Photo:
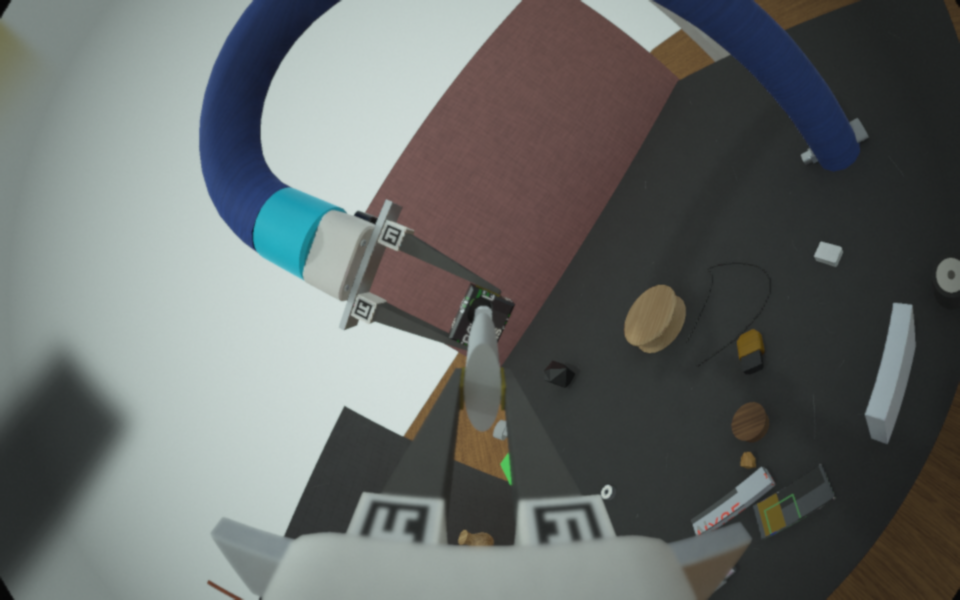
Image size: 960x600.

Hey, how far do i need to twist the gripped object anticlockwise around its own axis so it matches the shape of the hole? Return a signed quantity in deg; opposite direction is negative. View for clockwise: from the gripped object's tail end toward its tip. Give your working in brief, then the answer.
Across its tip, its midline runs from (475, 318) to (491, 318)
Matched to the hole, that would run from (476, 315) to (490, 321)
So it's rolled about 23° anticlockwise
So: -23
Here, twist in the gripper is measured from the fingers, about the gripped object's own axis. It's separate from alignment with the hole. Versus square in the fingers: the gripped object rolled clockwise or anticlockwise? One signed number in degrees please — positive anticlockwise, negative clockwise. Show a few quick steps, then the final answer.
Across its tip, its midline runs from (475, 318) to (491, 318)
Square in the fingers, that would run from (475, 318) to (491, 318)
So it's rolled about 0°
So: 0
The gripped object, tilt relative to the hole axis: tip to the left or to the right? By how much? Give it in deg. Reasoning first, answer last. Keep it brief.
Tip at (483, 318)
50 mm back along its center line: (483, 346)
If it were straight, that would be at (492, 342)
The difference has a component of 9.0 px to the left
At about 1.98 px/mm, that's 9.0 / 1.98 = 4.5 mm
Its tail end leans asin(4.5 / 50) = 5° that way, so its tip points to the right
So: right, 5 degrees
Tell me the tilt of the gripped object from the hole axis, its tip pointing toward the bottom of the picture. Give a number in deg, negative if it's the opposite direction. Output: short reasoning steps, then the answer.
Tip at (483, 318)
50 mm back along its center line: (483, 346)
If it were straight, that would be at (492, 342)
The difference has a component of 3.8 px toward the bottom of the picture
At about 1.89 px/mm, that's 3.8 / 1.89 = 2.0 mm
Its tail end leans asin(2.0 / 50) = 2° that way, so its tip points toward the top of the picture
So: -2
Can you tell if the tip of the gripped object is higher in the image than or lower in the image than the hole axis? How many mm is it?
lower, 1.7 mm
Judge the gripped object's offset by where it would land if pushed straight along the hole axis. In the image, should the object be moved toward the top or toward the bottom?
Top
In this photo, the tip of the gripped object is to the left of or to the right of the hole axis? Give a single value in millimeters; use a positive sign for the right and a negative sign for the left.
1.5
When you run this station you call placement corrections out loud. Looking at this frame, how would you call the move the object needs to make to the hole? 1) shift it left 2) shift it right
1
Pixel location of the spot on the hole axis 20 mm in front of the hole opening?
(482, 319)
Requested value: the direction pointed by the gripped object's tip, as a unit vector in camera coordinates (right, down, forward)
[0.00, -0.22, 0.97]
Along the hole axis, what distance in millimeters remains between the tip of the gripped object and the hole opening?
Unclear when looking along the axis: about 0 to 23 mm. A side view would settle it.
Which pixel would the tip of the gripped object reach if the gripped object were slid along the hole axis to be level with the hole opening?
(481, 314)
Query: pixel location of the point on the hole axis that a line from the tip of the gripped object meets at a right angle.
(480, 315)
